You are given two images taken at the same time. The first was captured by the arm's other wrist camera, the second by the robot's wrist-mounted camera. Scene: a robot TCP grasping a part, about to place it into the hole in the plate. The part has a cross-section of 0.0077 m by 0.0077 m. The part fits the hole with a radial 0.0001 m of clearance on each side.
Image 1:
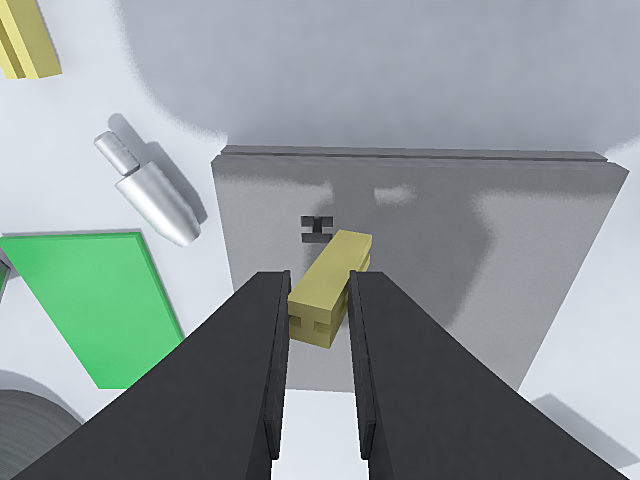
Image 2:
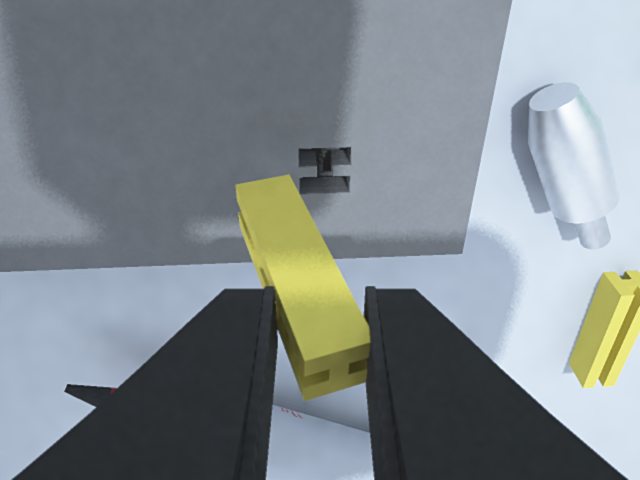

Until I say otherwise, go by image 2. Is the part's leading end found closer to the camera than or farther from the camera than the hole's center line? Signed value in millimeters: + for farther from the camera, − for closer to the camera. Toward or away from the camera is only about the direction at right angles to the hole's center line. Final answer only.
0.2
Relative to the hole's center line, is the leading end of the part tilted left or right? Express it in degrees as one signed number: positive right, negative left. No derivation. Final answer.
-16.1
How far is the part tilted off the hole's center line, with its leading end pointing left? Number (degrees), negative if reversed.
16.1
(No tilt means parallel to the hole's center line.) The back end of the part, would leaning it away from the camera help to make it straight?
No
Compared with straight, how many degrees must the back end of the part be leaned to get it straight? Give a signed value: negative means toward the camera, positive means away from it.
-7.9°
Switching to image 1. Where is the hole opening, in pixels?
(317, 230)
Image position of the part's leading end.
(354, 247)
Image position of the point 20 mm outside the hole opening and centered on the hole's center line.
(310, 280)
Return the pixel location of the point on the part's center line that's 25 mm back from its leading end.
(318, 307)
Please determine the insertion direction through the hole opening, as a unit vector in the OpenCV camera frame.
[0.06, -0.54, 0.84]
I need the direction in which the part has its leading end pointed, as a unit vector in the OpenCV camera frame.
[0.34, -0.40, 0.85]
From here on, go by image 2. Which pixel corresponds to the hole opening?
(324, 171)
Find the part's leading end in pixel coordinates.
(263, 201)
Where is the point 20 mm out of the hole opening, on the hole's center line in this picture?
(335, 248)
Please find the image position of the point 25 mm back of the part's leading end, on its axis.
(323, 335)
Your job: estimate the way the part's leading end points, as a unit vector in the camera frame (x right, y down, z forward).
[-0.34, -0.65, 0.68]
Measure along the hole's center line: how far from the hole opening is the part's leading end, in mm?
7.6 mm
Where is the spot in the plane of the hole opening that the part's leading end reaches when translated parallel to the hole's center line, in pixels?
(265, 175)
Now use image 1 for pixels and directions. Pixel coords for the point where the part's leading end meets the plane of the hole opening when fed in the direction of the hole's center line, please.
(353, 230)
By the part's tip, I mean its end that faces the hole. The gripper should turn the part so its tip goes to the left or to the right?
So the tip goes to the left.
